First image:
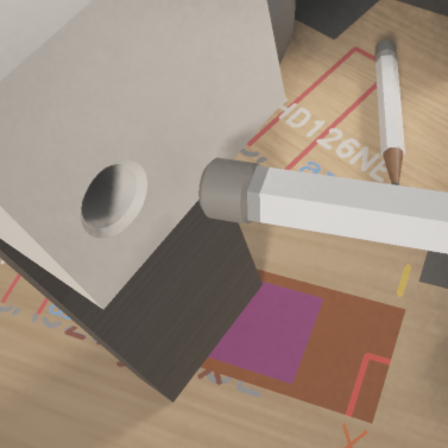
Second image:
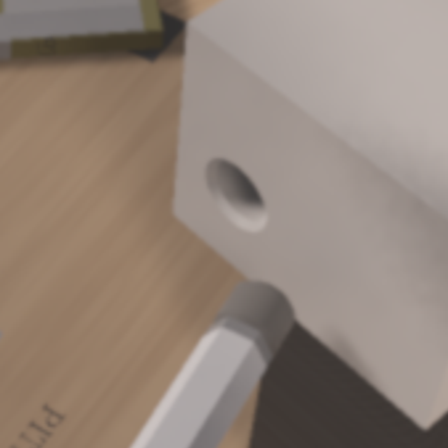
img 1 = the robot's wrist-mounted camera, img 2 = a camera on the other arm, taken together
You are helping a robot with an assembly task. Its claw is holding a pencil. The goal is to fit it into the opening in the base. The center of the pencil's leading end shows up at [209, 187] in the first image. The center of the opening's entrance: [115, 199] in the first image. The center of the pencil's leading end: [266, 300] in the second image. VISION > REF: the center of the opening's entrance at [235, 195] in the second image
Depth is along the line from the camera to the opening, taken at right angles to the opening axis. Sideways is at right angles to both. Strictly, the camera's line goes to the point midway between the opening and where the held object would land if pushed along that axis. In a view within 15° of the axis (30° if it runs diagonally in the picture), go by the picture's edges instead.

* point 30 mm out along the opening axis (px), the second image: [89, 299]
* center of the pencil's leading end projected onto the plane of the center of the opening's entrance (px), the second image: [291, 281]
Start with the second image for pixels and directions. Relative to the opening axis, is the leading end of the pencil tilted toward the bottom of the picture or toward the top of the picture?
up
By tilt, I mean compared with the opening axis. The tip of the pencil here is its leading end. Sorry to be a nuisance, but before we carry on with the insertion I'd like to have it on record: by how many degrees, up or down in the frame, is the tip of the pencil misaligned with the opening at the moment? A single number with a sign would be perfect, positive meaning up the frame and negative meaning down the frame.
+16°
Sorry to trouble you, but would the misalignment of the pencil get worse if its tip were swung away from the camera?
Yes
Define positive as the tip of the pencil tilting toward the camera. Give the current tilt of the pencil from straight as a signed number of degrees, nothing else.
-10
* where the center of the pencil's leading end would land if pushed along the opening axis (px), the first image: [186, 174]
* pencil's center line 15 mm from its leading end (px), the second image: [222, 370]
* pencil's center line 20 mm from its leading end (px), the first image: [321, 204]
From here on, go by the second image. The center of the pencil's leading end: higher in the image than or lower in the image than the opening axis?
lower
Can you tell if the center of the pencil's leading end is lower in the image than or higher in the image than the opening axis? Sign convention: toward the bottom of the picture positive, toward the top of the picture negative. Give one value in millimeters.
15.9
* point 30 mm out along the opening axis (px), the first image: [270, 290]
